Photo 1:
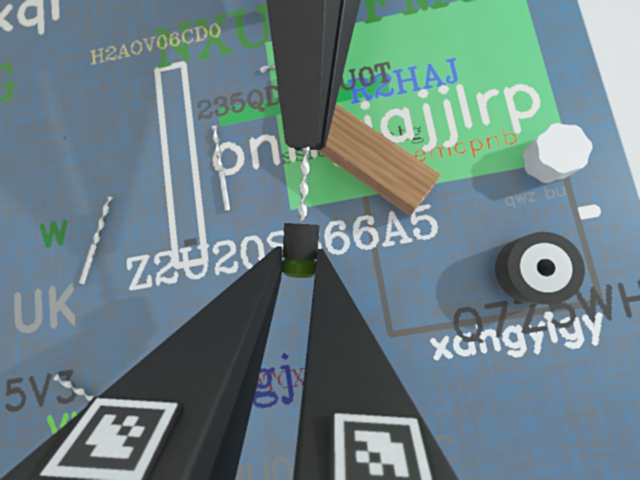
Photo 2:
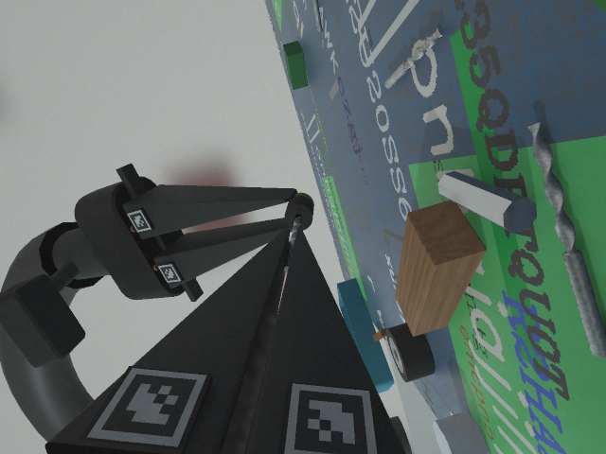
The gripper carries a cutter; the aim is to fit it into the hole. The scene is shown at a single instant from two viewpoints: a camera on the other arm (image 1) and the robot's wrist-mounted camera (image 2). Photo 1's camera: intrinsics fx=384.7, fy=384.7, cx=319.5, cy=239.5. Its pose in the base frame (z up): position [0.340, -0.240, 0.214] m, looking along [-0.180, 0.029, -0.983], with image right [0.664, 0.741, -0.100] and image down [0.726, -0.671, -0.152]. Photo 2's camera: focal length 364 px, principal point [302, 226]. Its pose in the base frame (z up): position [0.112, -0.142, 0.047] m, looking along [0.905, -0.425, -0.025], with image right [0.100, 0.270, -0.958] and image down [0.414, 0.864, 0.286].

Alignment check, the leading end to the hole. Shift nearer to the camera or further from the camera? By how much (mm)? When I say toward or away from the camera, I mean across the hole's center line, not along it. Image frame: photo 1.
0.0 mm
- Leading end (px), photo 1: [301, 221]
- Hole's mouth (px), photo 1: [301, 224]
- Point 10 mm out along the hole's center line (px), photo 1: [303, 202]
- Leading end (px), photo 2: [298, 218]
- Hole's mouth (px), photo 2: [298, 217]
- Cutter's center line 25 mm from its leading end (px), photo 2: [294, 236]
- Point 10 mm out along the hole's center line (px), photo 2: [297, 224]
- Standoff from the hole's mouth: 1.0 mm
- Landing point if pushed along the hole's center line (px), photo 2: [298, 217]
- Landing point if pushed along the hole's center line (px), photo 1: [301, 224]
